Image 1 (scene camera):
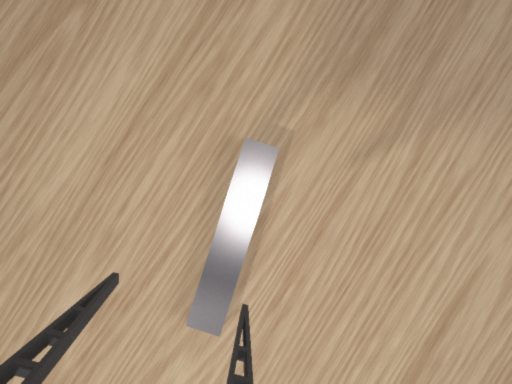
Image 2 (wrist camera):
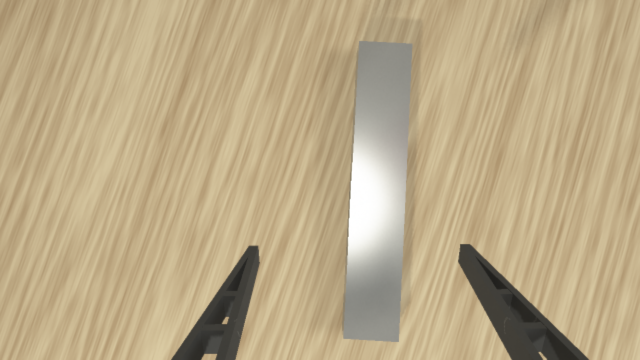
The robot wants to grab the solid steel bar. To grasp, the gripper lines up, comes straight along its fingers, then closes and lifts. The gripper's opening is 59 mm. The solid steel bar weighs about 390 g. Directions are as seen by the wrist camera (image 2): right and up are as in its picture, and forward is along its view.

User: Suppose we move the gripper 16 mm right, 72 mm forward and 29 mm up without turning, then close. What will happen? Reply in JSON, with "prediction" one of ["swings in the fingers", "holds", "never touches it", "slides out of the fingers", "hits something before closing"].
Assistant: {"prediction": "holds"}
